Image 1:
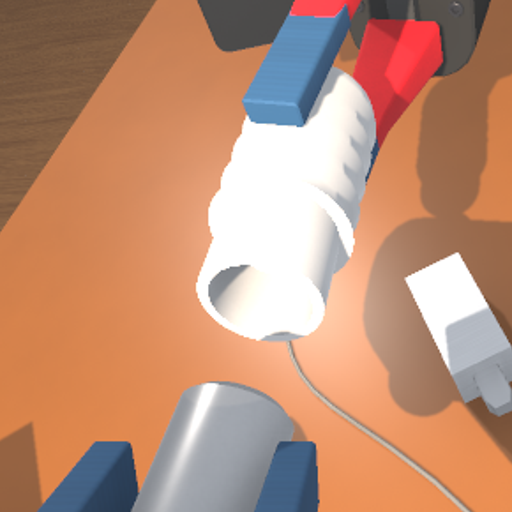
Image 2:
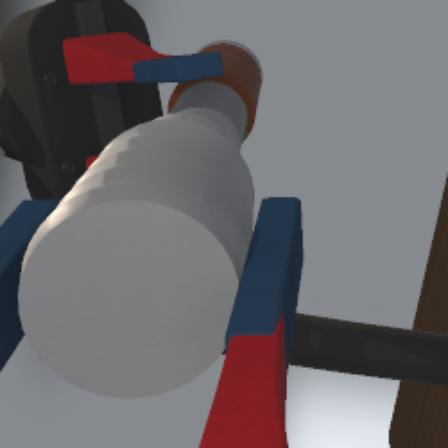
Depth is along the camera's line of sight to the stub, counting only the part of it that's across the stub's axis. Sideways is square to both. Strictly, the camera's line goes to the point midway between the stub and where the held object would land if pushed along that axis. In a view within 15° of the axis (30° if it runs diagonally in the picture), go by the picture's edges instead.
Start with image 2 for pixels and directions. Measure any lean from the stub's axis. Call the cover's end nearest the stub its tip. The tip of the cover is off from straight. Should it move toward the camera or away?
toward
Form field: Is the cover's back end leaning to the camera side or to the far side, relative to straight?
The back end leans 6° to the camera side.
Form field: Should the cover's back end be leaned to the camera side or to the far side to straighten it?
The back end should be leaned 6° to the far side.
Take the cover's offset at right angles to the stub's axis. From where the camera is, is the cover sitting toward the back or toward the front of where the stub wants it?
front
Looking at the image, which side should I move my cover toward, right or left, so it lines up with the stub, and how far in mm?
Right, 1.7 mm
